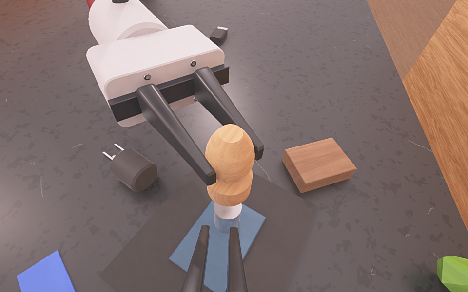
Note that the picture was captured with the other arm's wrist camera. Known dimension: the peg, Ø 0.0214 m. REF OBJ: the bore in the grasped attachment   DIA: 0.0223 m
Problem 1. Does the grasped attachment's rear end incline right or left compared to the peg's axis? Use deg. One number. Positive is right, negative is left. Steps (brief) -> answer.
Bottom at [228, 186]
50 mm back along its center line: [230, 141]
If it were straight, that would be at [231, 139]
The difference has a component of 0.8 px left
At about 1.85 px/mm, that's 0.8 / 1.85 = 0.4 mm
Its rear end leans asin(0.4 / 50) = 0° that way
Final answer: 0
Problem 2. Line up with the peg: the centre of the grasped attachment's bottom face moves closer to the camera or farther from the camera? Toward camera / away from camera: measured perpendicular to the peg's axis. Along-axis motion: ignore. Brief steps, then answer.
Bottom at [228, 186], peg at [227, 206]
Gap along the axis ≈ 25.0 mm
Pushed straight on, it lands at [227, 203]
Its miss has a component of 3.1 px farther from the camera
Scale that way ≈ 1.2 px/mm
Offset = 3.1 / 1.2 = 2.6 mm
Final answer: closer
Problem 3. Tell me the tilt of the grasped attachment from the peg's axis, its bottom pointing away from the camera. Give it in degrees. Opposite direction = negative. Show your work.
If it were straight, the grasped attachment would be seen about 30° from end-on
It's seen about 28° from end-on
Its rear end leans 30 - 28 = 2° closer to the camera, so its bottom points farther from the camera
Final answer: 2
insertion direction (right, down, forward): [-0.05, 0.65, 0.76]
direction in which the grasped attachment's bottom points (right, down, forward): [-0.04, 0.62, 0.78]
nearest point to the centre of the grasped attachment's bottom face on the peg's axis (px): [228, 189]
